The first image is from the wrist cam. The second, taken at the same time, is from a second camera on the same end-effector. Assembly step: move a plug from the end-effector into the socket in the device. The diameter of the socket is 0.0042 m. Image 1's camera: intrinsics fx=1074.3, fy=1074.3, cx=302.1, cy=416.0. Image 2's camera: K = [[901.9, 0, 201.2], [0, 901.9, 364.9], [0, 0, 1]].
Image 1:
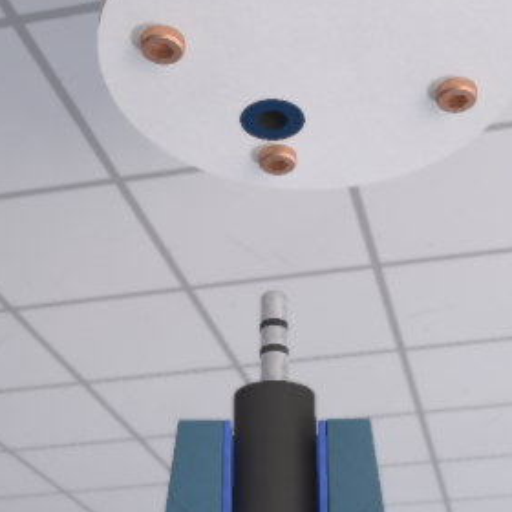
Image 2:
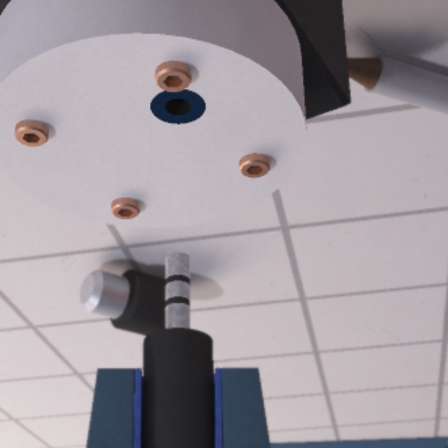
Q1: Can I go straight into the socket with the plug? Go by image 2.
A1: Yes. It's lined up and straight, so slide it straight in.
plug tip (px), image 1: (274,294)
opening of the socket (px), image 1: (272,120)
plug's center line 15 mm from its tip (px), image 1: (274,404)
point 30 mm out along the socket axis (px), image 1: (273,317)
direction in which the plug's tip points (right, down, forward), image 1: [-0.01, -0.93, 0.38]
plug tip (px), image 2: (177,254)
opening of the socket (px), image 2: (178,106)
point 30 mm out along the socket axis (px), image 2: (178,275)
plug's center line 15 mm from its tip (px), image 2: (178,348)
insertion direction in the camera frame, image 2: [-0.01, -0.93, 0.37]
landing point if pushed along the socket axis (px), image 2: (177,105)
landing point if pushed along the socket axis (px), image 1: (273,121)
